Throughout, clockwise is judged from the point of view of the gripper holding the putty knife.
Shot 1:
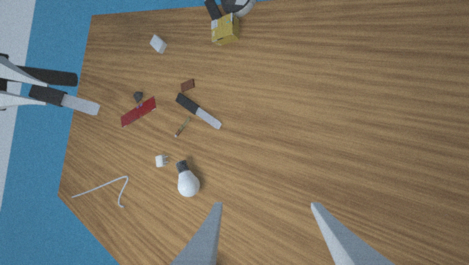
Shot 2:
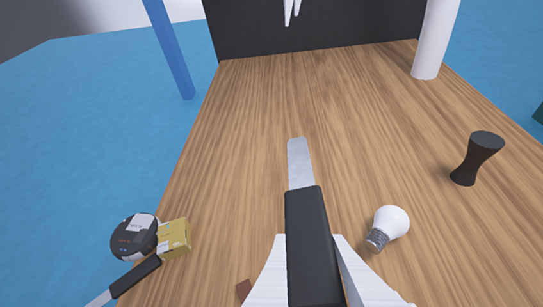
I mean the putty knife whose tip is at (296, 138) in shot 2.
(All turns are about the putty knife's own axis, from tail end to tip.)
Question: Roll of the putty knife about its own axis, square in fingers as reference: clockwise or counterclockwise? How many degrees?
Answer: 14° counterclockwise
